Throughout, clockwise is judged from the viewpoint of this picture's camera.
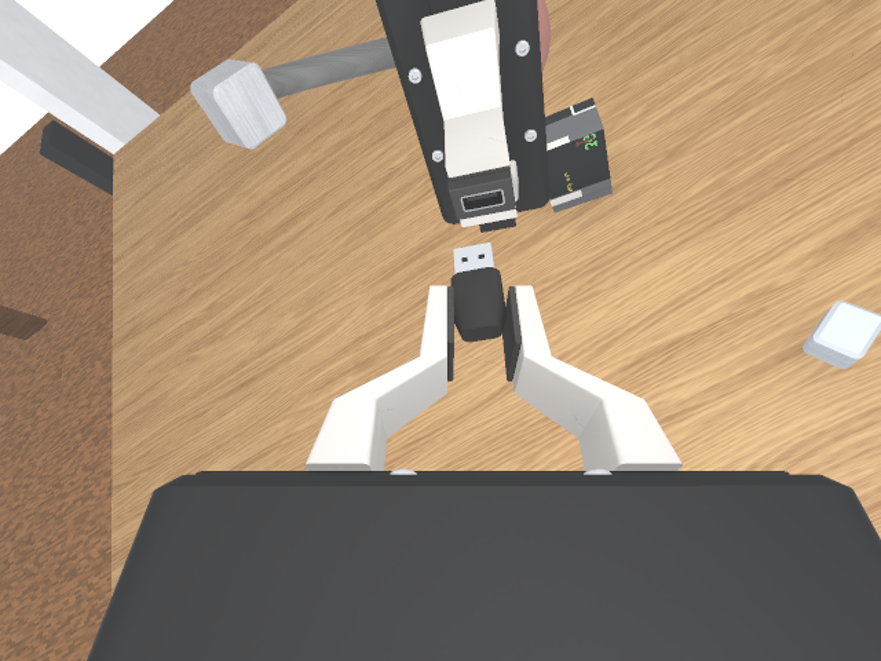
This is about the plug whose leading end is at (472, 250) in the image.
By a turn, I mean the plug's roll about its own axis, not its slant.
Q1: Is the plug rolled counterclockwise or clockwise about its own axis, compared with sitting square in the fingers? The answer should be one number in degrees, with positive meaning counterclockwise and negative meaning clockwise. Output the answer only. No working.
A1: 13.0
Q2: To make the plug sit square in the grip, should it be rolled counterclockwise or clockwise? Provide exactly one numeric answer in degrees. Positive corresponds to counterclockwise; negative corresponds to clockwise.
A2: -13.0
